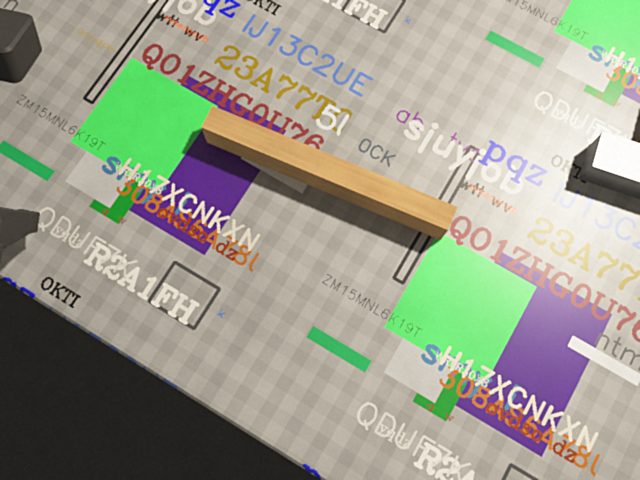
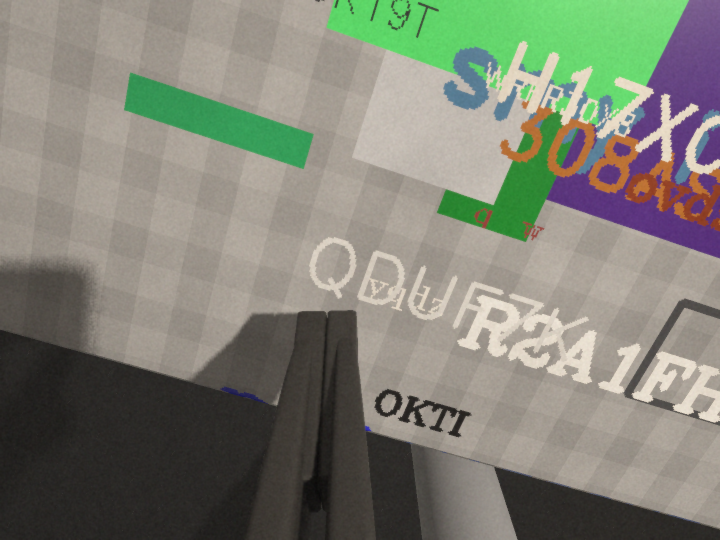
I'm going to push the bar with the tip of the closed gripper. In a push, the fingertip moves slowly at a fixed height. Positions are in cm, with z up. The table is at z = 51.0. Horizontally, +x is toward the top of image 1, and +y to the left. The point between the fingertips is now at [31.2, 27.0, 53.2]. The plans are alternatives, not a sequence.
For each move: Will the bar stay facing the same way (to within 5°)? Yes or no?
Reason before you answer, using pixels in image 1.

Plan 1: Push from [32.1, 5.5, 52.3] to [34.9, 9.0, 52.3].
Center of mass: [327, 173]
Path: [347, 211] to [297, 173]
Looking along the push, its line passes 1.3 cm left of the center of mass.
The fingertip meets that side 75° from head-on, so it slides along it, and the force ends up near the center of mass.
Answer: Yes

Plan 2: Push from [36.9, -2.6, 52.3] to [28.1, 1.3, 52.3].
Center of mass: [327, 173]
Path: [461, 146] to [410, 269]
Looking along the push, its line passes 7.9 cm left of the center of mass.
Pushing on the left turns it clockwise.
Answer: No

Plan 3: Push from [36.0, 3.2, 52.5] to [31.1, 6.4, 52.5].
Center of mass: [327, 173]
Path: [379, 158] to [334, 225]
Looking along the push, its line passes 2.5 cm left of the center of mass.
Pushing on the left turns it clockwise.
Answer: No

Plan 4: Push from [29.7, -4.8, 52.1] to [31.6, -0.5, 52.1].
Center of mass: [327, 173]
Path: [497, 245] to [433, 219]
The line of the push goes through the center of mass.
That leaves almost no lever to turn it.
Answer: Yes

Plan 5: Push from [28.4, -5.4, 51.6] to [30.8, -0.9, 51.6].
Center of mass: [327, 173]
Path: [506, 267] to [439, 233]
The line of the push goes through the center of mass.
That leaves almost no lever to turn it.
Answer: Yes

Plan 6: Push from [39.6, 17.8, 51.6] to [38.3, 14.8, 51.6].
Center of mass: [327, 173]
Path: [176, 115] to [217, 132]
The line of the push goes through the center of mass.
That leaves almost no lever to turn it.
Answer: Yes

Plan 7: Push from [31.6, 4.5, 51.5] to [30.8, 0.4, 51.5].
Center of mass: [327, 173]
Path: [361, 221] to [420, 232]
Looking along the push, its line passes 2.7 cm right of the center of mass.
The fingertip meets that side 77° from head-on, so it slides along it, and the force ends up near the center of mass.
Answer: Yes
